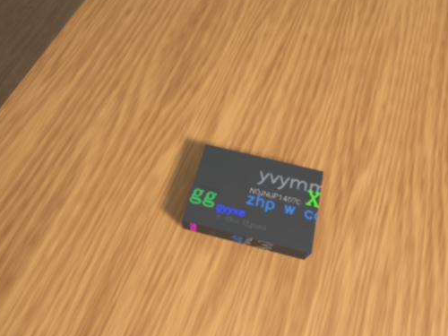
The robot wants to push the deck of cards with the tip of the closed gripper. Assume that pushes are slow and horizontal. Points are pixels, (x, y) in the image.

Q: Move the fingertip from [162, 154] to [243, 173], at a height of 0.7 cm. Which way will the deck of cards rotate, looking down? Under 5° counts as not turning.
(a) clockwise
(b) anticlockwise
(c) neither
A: a
